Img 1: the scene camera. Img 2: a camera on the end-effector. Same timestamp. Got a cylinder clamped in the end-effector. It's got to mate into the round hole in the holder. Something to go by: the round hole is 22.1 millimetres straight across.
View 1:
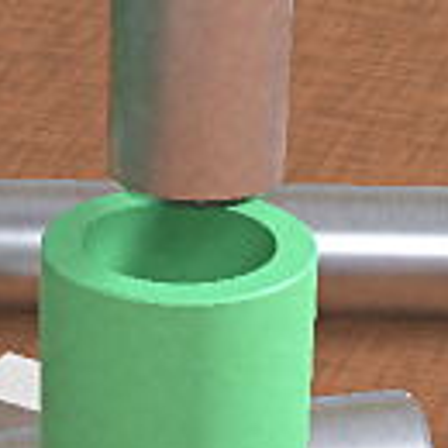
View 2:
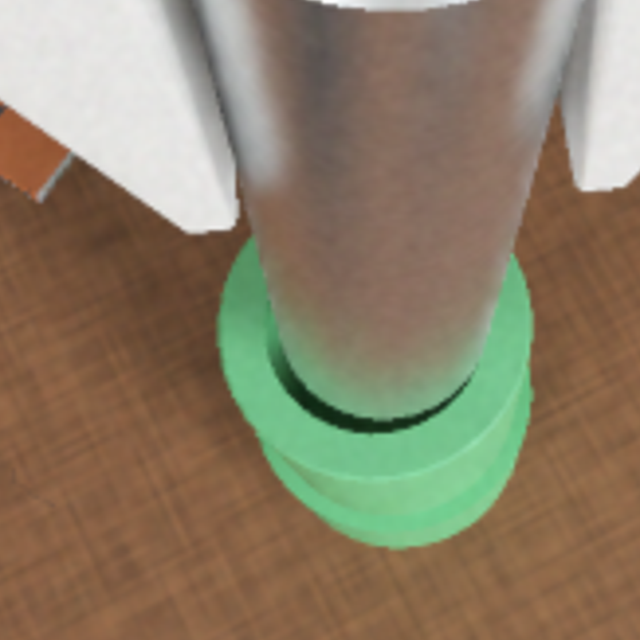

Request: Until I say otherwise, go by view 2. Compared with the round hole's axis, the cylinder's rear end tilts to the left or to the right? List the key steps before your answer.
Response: Tip at [384, 318]
50 mm back along its center line: [386, 133]
If it were straight, that would be at [350, 165]
The difference has a component of 34.9 px to the right
At about 15.49 px/mm, that's 34.9 / 15.49 = 2.3 mm
Its rear end leans asin(2.3 / 50) = 3° that way, so its tip points to the left
So: Right
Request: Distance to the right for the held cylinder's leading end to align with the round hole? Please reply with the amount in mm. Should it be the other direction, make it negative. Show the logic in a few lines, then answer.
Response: Tip at [384, 318], round hole at [375, 323]
Gap along the axis ≈ 6.9 mm
Pushed straight in, it lands at [387, 332]
Its miss has a component of 12.1 px to the right
Scale that way ≈ 10.08 px/mm
Offset = 12.1 / 10.08 = 1.2 mm
So: -1.2
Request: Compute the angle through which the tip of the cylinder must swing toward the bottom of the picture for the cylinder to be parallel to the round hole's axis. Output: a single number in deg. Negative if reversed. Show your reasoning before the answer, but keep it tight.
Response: Tip at [384, 318]
50 mm back along its center line: [386, 133]
If it were straight, that would be at [350, 165]
The difference has a component of 32.7 px toward the top of the picture
At about 14.67 px/mm, that's 32.7 / 14.67 = 2.2 mm
Its rear end leans asin(2.2 / 50) = 3° that way, so its tip points toward the bottom of the picture
So: -3
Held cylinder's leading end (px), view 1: [194, 183]
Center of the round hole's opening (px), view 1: [179, 242]
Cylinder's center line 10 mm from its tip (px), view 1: [197, 93]
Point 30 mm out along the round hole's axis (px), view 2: [357, 251]
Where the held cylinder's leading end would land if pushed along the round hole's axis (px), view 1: [192, 241]
